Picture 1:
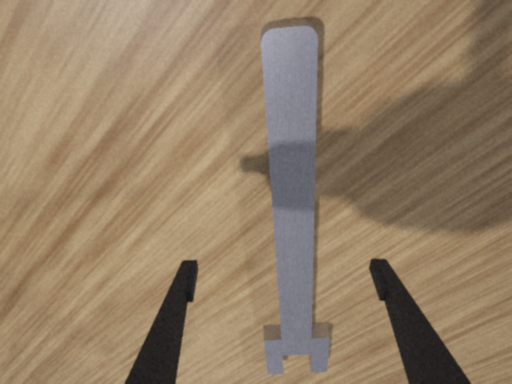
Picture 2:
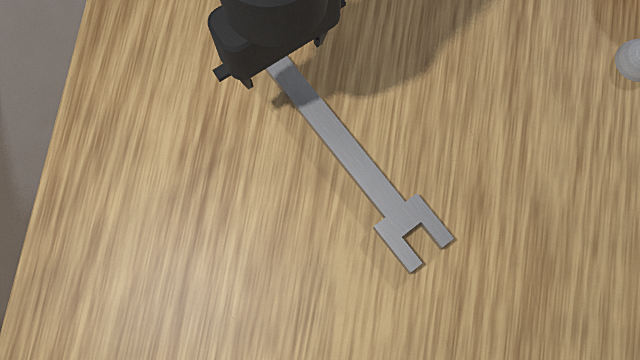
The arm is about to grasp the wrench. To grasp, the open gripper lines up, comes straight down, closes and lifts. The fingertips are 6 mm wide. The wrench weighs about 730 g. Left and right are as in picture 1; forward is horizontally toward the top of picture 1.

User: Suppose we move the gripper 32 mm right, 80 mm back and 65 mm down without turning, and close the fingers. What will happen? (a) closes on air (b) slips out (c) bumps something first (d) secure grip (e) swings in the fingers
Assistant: d

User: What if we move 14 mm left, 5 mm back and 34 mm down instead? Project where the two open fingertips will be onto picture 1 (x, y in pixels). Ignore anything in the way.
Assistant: [177, 216] and [316, 215]

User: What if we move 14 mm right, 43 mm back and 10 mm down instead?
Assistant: [239, 310] and [376, 309]
